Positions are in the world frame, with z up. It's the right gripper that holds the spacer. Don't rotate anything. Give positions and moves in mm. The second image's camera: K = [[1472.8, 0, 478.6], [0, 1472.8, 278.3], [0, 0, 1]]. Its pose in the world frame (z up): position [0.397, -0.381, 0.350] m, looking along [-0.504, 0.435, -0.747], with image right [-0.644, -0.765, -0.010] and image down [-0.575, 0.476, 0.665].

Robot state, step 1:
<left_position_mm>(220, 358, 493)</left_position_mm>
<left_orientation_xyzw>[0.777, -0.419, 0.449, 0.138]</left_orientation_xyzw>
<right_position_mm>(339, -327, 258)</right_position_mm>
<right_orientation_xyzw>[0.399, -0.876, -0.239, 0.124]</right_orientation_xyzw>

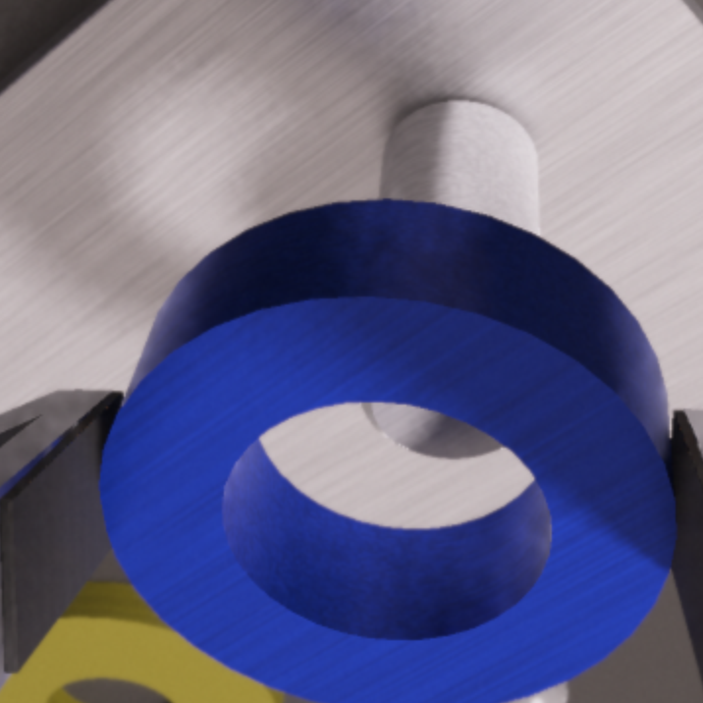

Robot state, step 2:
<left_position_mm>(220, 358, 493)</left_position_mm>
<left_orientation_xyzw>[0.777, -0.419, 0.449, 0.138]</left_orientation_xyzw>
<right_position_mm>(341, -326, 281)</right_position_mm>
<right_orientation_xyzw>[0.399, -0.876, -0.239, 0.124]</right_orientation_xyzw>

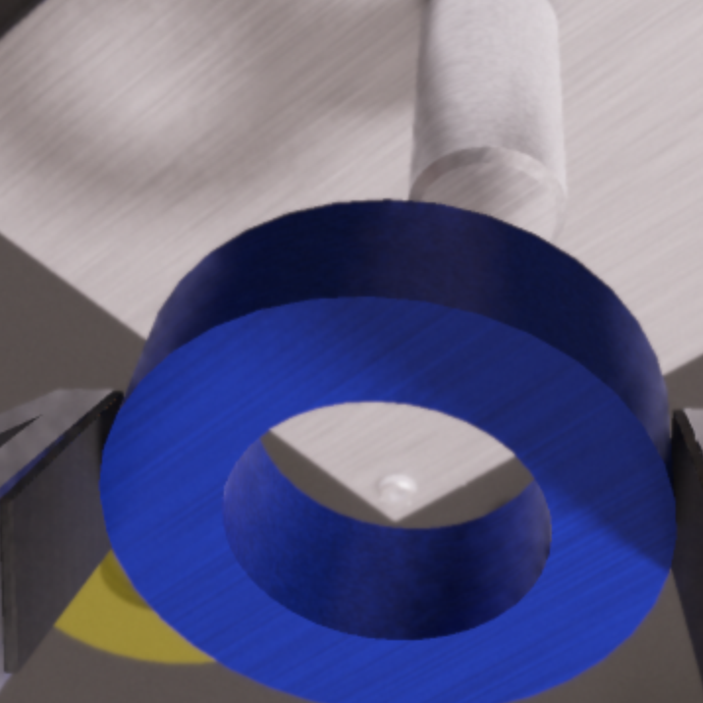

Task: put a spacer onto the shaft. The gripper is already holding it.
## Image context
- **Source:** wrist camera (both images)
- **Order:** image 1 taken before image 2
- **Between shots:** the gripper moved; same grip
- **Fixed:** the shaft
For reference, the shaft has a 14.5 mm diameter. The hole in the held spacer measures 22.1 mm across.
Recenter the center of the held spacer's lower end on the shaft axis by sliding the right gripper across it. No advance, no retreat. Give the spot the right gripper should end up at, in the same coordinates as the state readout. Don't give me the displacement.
(333, -327, 281)
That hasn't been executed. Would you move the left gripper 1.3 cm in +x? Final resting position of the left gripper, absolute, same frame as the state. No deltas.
(233, 358, 493)
